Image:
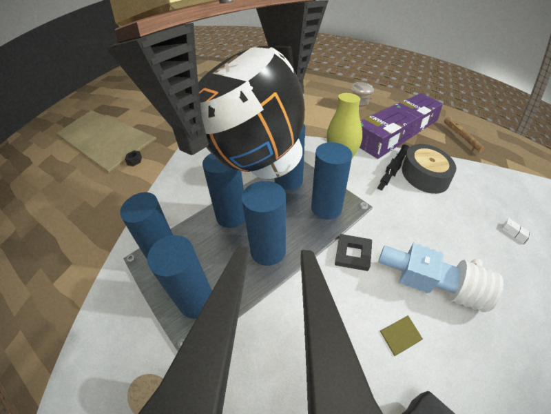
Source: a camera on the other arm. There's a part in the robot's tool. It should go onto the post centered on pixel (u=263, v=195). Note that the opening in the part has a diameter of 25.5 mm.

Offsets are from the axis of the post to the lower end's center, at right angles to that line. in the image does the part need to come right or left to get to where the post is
left

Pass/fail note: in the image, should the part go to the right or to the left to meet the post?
To the left

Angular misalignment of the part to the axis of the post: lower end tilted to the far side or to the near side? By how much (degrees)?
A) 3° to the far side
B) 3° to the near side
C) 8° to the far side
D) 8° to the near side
C

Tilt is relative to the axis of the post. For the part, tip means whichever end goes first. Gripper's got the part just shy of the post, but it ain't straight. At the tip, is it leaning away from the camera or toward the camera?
Away

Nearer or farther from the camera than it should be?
farther

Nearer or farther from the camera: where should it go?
nearer
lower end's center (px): (275, 156)
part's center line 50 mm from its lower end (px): (239, 85)
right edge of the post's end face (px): (285, 194)
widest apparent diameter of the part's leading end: 56 px
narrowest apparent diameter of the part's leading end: 38 px
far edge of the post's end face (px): (263, 181)
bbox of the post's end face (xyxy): [241, 181, 285, 212]
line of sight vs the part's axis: 48°

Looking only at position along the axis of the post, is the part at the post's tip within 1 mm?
no
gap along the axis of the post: 14 mm
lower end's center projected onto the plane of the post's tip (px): (275, 175)
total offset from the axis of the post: 18 mm
